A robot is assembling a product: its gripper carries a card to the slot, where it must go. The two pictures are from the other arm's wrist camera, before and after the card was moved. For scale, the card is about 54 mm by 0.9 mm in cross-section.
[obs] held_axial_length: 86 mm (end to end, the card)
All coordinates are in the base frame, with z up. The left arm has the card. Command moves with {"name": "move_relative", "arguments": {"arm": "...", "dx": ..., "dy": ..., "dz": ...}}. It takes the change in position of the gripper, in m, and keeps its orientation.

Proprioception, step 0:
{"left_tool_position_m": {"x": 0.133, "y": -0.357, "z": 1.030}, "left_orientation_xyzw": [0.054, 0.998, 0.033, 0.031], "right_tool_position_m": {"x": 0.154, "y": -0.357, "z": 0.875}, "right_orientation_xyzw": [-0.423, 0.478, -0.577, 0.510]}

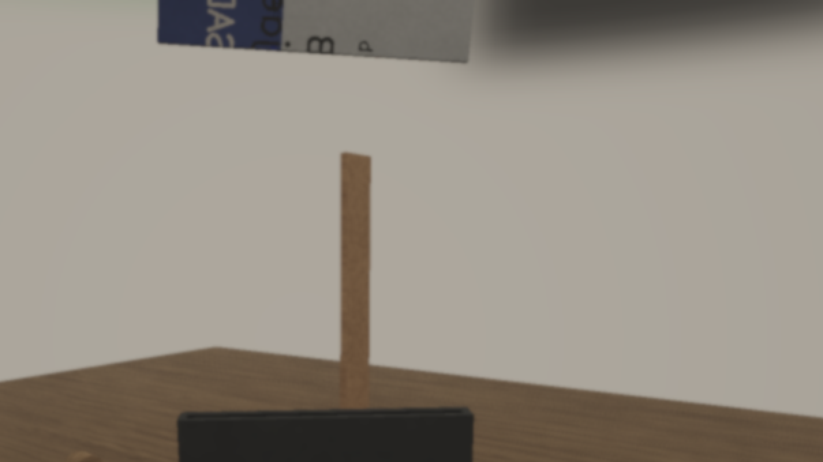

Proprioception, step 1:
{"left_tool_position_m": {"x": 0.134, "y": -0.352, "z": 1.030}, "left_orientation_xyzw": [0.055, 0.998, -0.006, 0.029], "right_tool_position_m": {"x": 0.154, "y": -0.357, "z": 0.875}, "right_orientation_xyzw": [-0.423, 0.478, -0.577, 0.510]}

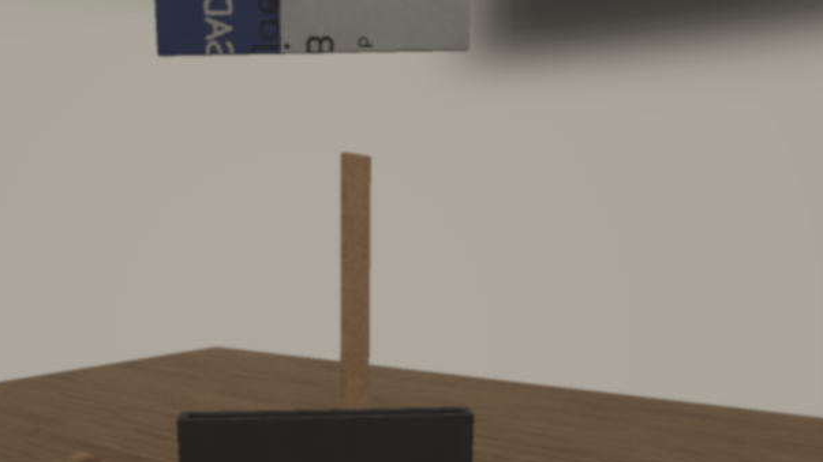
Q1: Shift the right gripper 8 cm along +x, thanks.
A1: {"name": "move_relative", "arguments": {"arm": "right", "dx": 0.080, "dy": 0.000, "dz": 0.000}}
